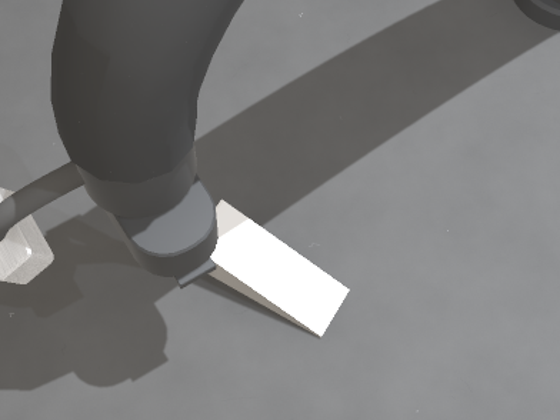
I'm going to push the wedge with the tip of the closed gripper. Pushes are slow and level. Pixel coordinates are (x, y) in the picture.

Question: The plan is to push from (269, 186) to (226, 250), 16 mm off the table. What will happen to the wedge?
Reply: It slides, and turns counterclockwise by about 25° (seen from above).
